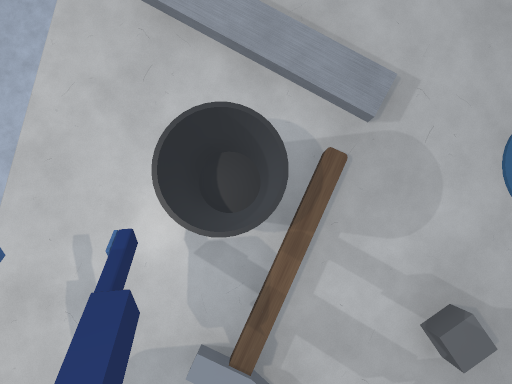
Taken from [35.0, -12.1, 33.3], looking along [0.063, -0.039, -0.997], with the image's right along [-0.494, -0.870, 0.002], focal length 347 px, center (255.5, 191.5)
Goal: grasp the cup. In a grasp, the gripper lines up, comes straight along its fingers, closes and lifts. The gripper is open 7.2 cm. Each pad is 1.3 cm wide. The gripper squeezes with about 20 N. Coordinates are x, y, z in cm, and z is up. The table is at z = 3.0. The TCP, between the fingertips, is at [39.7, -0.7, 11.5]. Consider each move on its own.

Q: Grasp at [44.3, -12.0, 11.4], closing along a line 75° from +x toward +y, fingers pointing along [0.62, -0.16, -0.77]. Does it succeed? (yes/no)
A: no

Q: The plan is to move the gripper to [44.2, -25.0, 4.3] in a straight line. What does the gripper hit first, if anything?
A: The cup

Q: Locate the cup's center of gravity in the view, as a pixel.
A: [226, 177]

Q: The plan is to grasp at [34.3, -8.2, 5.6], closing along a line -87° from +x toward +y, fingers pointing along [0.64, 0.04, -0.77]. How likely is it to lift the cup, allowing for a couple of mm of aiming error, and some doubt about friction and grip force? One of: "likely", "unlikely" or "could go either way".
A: unlikely

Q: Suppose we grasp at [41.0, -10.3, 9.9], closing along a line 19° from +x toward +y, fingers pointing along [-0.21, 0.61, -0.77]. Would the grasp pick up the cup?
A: Yes.

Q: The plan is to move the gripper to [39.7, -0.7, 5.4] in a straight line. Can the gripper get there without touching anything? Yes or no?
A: Yes

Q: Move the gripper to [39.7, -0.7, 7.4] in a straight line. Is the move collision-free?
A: Yes
